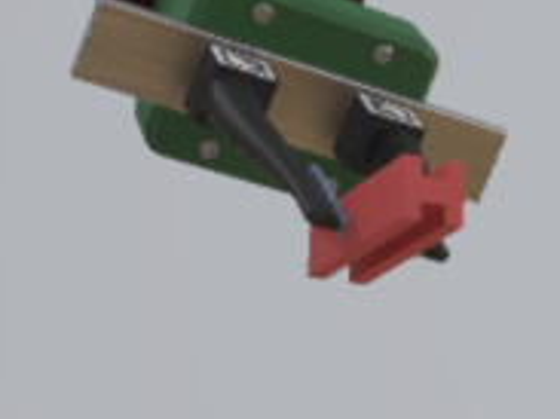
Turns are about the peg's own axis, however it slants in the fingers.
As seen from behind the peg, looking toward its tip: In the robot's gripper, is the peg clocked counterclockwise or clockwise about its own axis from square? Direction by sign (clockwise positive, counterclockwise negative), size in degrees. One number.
8

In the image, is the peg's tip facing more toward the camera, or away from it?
toward

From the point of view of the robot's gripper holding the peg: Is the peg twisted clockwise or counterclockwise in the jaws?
clockwise
